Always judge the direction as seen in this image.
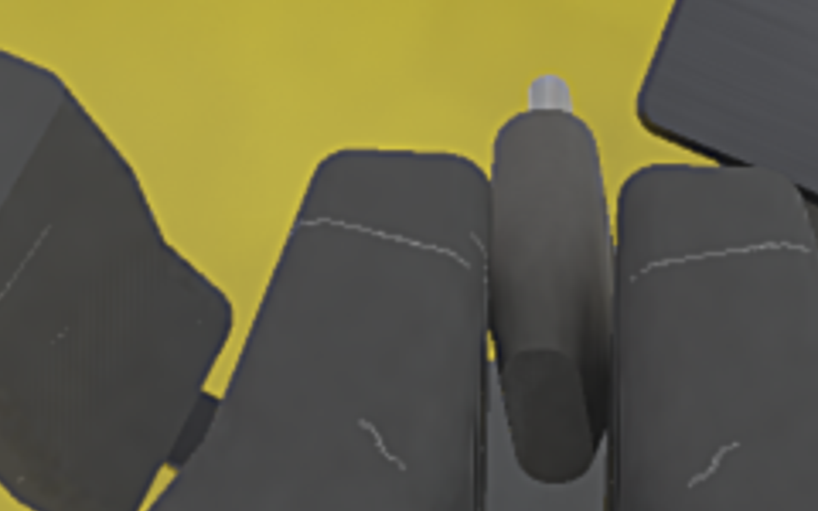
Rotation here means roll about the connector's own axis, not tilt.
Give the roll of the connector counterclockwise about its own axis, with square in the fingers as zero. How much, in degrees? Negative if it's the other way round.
11
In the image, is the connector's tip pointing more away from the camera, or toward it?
Away
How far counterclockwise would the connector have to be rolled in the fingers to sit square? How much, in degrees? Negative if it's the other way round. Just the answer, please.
-11
